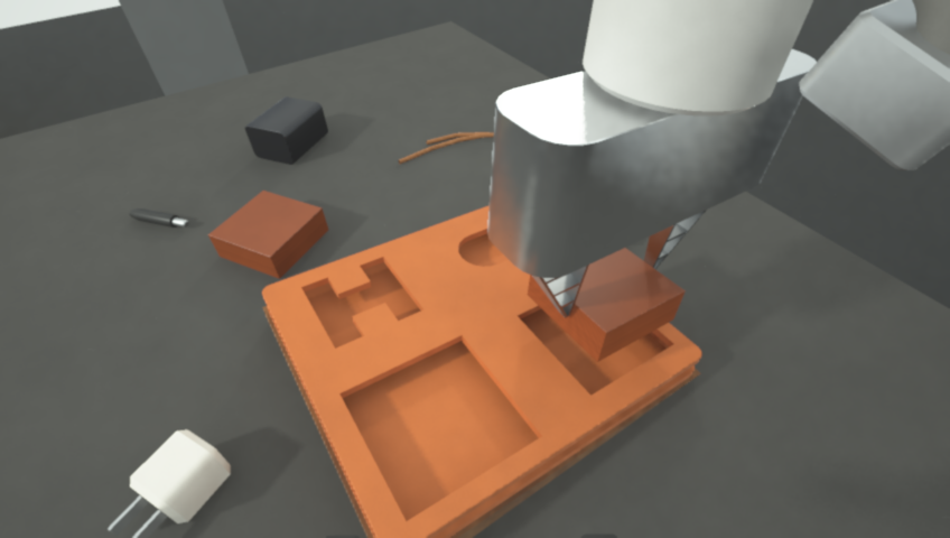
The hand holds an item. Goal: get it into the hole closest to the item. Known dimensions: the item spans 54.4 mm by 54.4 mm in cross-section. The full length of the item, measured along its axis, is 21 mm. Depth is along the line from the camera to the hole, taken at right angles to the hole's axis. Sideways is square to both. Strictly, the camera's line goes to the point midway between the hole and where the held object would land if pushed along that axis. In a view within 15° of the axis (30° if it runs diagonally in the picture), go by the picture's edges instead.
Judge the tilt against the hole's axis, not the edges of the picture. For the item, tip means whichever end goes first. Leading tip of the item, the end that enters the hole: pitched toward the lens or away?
Toward the lens

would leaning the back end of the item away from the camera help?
no

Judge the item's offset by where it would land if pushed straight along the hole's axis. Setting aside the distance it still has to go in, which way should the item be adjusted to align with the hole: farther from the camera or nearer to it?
Nearer

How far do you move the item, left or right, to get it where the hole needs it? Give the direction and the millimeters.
1 mm right

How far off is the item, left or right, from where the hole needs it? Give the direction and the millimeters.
1 mm left
